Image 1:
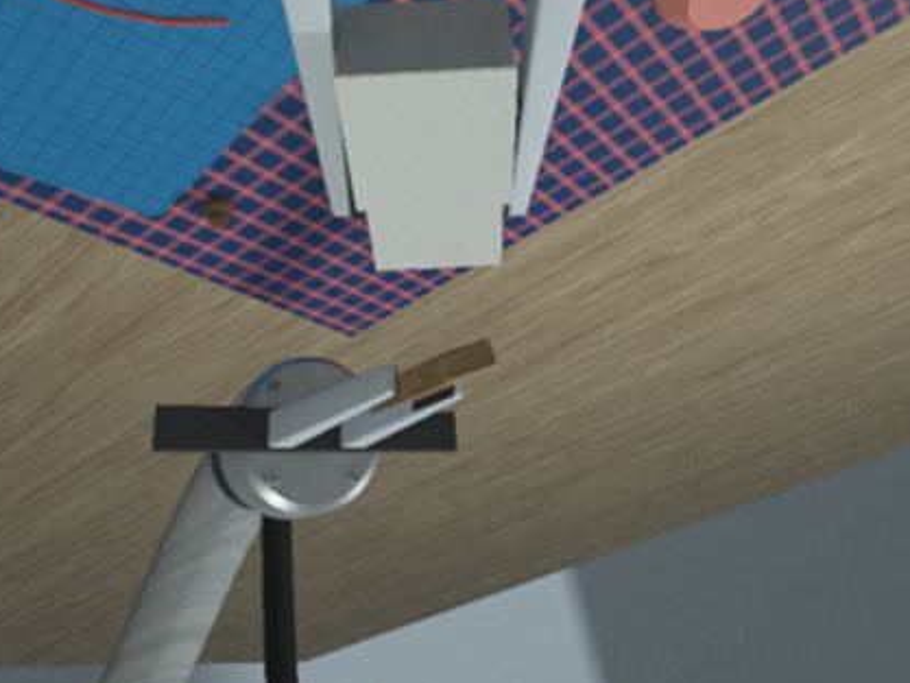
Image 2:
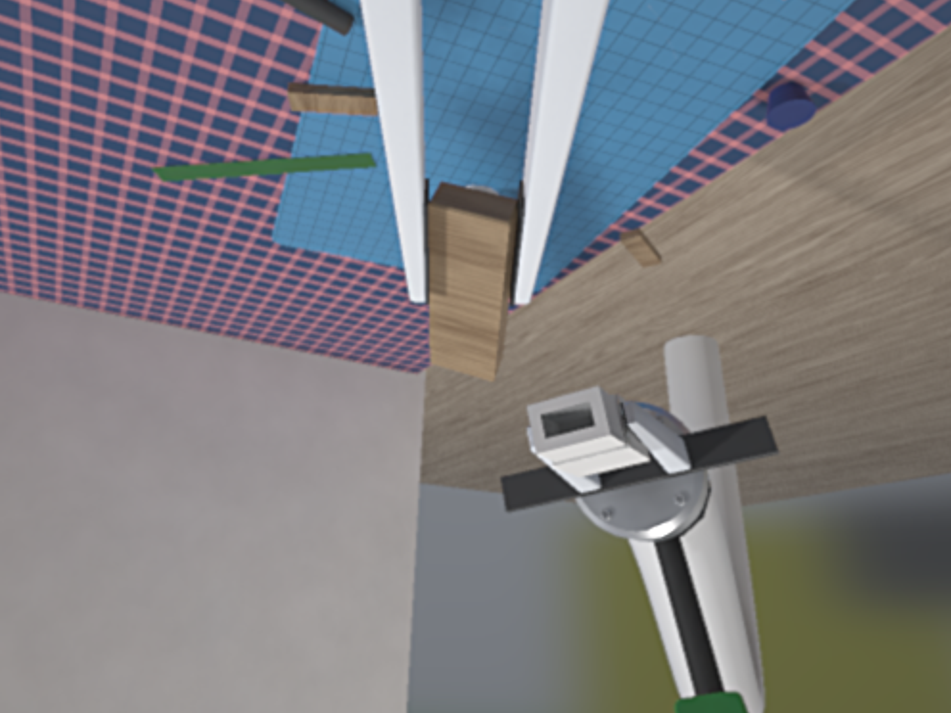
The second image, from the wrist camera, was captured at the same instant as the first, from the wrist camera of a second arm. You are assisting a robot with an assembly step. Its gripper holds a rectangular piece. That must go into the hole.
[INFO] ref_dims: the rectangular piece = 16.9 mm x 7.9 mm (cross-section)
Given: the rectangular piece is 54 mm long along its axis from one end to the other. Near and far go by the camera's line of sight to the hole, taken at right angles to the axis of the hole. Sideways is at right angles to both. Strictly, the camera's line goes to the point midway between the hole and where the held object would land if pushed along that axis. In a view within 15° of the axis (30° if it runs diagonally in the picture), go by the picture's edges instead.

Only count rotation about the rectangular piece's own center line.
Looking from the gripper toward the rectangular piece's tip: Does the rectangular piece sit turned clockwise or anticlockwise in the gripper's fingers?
clockwise

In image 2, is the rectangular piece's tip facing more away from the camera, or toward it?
away
